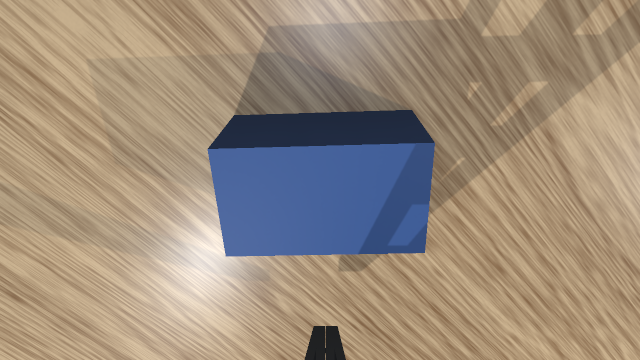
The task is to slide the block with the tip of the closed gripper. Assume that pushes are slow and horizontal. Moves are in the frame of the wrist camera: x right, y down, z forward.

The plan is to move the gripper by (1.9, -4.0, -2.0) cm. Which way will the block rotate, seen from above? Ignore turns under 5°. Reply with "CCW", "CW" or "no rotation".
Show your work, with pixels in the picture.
The push goes from (325, 331) to (405, 195).
In the picture, it goes mostly up.
The center of mass is at (323, 179). Projected to the push's height, it's at (323, 185).
The push's line passes right of the center of mass.
Pushing up, right of the center of mass, turns it counterclockwise.
Answer: CCW

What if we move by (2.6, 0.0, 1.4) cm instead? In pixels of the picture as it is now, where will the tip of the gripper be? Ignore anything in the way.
(405, 315)
